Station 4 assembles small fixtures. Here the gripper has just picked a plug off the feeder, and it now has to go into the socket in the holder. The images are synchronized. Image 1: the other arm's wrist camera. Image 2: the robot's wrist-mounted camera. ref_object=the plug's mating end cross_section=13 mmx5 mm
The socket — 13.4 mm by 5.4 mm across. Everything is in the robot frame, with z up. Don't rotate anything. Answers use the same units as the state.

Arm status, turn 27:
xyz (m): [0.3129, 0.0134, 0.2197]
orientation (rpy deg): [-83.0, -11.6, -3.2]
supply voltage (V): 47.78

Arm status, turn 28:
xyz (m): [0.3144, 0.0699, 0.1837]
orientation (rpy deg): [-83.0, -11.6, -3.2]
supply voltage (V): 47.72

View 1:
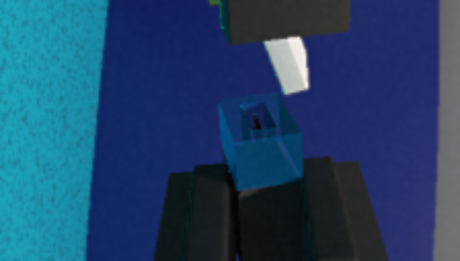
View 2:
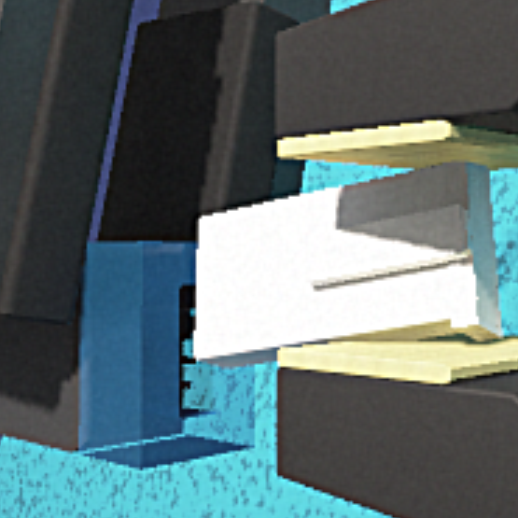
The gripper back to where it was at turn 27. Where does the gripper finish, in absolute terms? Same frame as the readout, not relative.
[0.3129, 0.0134, 0.2197]
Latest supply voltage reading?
47.72 V
